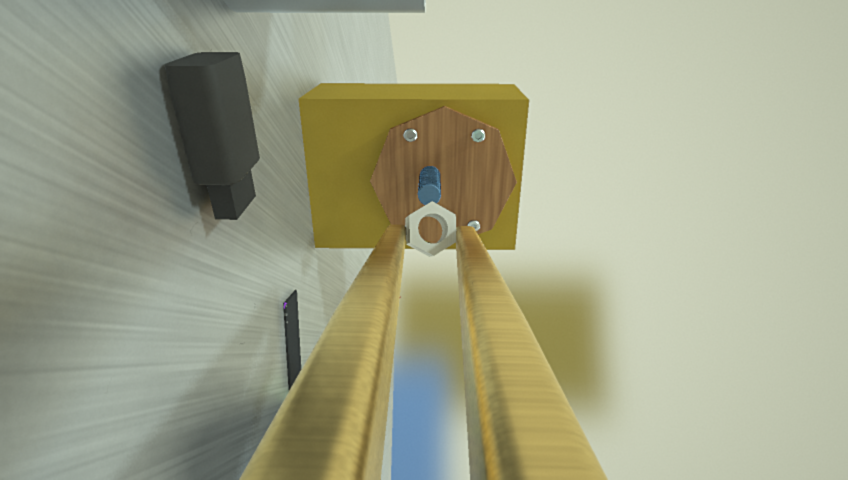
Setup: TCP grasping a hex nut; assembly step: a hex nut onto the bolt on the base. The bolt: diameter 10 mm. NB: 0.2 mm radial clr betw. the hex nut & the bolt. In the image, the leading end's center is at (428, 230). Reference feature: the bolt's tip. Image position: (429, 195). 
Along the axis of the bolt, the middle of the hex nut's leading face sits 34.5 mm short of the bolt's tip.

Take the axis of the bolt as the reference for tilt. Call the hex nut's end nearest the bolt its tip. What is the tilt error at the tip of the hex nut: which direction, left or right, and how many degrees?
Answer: Left, 11.4°
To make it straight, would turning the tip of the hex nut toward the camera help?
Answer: Yes
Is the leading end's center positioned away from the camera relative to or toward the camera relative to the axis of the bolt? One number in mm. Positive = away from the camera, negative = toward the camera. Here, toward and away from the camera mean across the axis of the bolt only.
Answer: +0.1
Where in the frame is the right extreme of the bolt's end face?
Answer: (440, 195)
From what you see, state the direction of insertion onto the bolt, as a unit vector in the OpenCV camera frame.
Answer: [0.02, -0.44, 0.90]
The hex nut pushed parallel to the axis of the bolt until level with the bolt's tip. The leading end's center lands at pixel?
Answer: (429, 195)
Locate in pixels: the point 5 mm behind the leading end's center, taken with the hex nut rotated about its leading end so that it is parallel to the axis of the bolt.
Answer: (427, 237)
